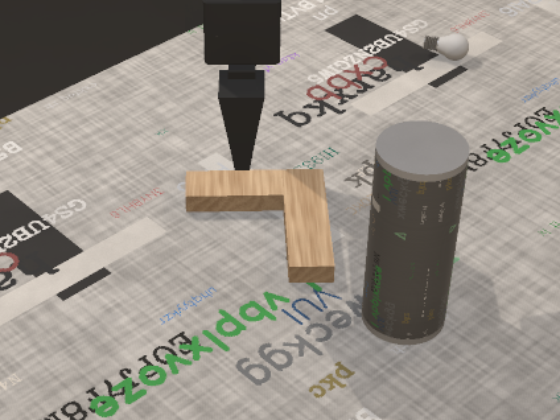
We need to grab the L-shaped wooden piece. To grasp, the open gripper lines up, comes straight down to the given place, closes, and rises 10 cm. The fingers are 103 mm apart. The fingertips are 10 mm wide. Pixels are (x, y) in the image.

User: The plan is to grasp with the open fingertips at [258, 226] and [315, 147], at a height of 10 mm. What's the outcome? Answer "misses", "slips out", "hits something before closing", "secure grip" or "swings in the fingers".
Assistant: secure grip
